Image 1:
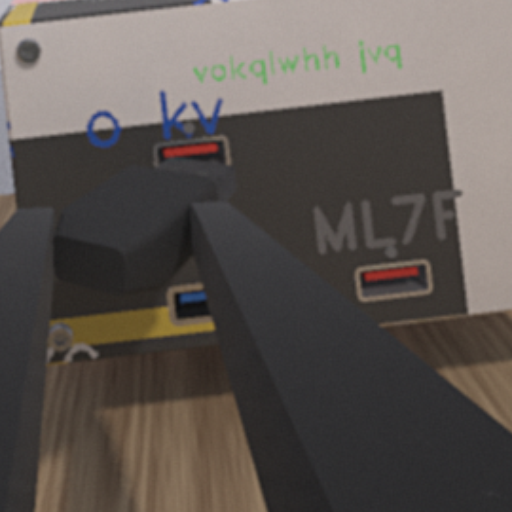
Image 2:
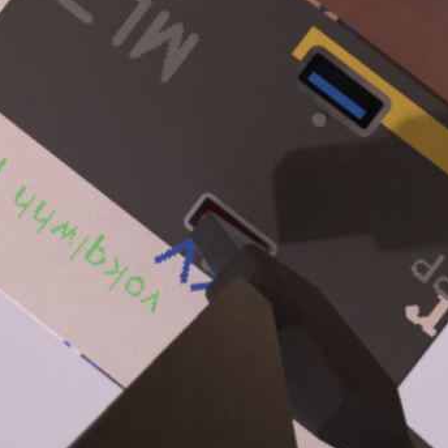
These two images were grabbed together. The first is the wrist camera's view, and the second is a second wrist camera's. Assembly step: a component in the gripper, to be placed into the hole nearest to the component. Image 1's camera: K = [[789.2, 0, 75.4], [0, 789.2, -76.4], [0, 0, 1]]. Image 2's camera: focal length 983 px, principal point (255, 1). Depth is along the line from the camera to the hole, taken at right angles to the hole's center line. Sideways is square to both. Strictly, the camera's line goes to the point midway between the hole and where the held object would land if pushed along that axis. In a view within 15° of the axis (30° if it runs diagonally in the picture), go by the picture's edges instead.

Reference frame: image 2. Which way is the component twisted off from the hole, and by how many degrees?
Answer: Clockwise, 4°
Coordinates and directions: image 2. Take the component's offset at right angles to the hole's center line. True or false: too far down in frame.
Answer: False
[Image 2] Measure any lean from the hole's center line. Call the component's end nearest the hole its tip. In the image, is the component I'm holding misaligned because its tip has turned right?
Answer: No
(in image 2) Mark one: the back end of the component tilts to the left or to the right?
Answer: right
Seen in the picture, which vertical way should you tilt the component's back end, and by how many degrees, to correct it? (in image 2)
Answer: Up, 19°
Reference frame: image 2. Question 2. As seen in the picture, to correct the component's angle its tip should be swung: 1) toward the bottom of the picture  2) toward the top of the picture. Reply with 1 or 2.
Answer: 1
